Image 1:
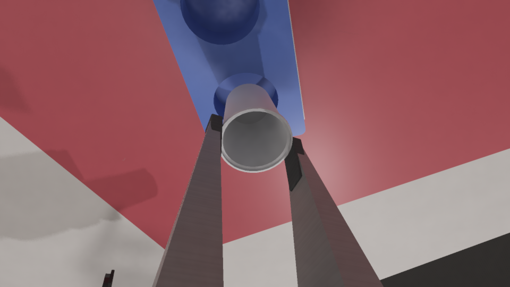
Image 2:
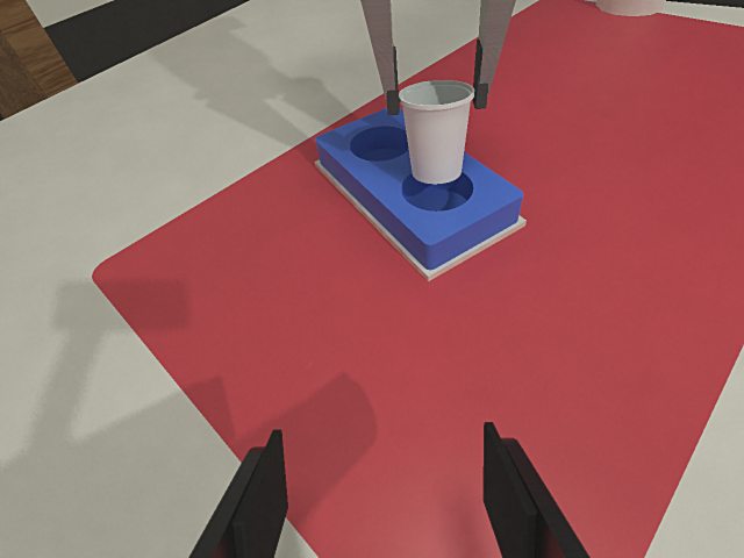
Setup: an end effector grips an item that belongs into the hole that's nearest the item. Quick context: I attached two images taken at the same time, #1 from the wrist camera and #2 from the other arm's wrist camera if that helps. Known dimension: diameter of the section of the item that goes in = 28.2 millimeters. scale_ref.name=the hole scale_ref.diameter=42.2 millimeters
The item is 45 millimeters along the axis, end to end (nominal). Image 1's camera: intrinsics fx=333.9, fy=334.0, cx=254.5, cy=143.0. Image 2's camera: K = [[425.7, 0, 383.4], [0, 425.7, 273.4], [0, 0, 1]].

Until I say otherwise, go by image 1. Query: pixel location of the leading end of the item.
[248, 104]
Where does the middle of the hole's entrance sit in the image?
[246, 101]
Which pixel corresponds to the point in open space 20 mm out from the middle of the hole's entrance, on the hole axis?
[247, 120]
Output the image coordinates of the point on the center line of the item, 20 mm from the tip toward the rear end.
[251, 119]
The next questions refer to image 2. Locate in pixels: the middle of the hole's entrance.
[437, 187]
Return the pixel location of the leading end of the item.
[436, 171]
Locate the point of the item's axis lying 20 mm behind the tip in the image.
[436, 138]
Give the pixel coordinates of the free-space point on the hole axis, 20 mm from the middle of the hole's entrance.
[437, 158]
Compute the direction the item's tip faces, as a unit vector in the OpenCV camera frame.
[0.09, 0.75, 0.65]
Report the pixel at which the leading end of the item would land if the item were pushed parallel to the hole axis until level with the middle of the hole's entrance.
[436, 183]
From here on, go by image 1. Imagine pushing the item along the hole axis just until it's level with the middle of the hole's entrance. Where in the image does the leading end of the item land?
[247, 97]
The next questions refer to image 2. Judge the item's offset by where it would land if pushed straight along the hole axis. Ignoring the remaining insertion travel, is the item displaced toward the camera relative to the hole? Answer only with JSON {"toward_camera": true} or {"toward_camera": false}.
{"toward_camera": false}
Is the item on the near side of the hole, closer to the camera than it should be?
No
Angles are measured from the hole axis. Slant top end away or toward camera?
toward
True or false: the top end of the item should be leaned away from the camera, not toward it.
False
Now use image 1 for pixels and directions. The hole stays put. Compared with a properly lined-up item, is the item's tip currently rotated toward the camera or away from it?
The tip is rotated 7.9° away from the camera.
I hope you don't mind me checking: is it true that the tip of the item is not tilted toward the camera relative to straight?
Yes
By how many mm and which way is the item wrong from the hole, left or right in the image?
1.4 mm right
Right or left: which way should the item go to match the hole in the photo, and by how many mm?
Left, 1.4 mm
